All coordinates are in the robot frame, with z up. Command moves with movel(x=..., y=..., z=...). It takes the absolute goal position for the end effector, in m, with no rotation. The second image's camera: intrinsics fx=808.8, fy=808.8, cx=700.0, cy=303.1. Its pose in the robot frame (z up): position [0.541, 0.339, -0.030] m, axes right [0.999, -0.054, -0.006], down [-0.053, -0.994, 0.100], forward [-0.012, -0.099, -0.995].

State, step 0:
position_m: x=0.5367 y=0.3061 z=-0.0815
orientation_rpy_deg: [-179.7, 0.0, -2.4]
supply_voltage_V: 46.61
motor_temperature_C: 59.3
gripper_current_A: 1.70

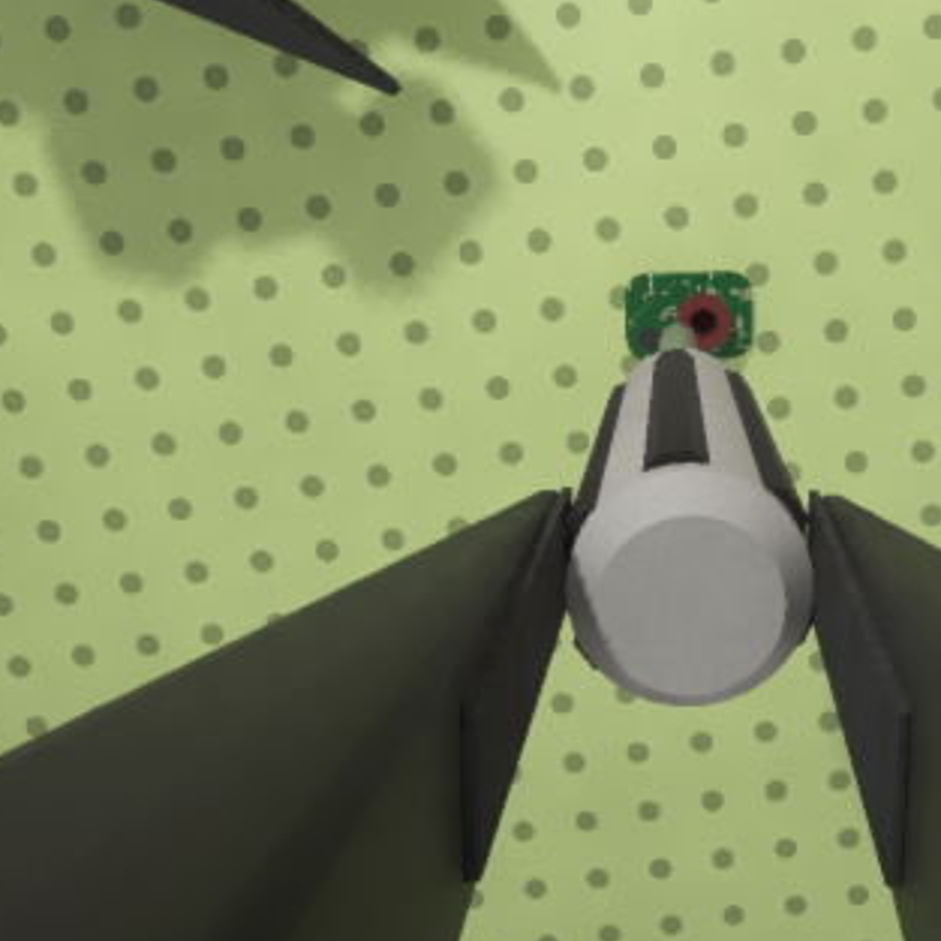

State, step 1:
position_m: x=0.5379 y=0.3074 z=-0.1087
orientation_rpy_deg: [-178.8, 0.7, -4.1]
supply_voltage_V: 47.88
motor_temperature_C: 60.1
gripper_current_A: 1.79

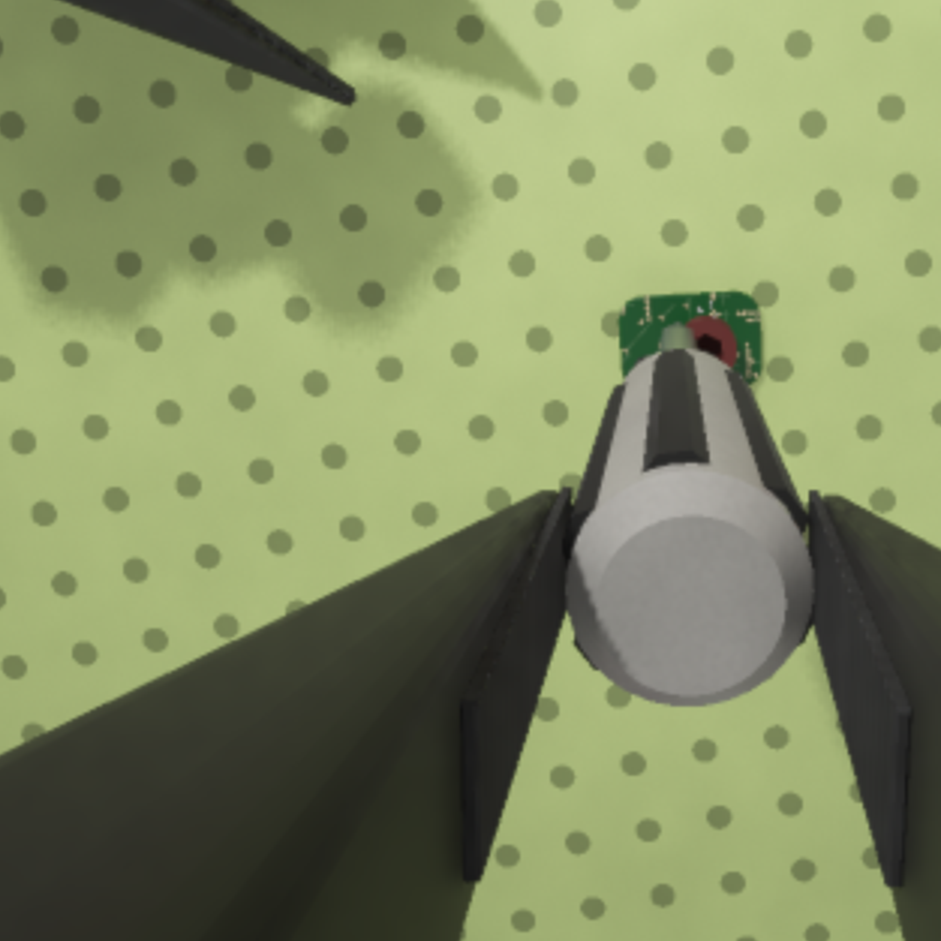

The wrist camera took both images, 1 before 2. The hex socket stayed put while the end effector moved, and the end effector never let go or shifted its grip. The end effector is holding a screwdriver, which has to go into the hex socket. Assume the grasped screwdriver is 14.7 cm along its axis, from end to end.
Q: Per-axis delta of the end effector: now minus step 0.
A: x=0.0012 y=0.0013 z=-0.0272
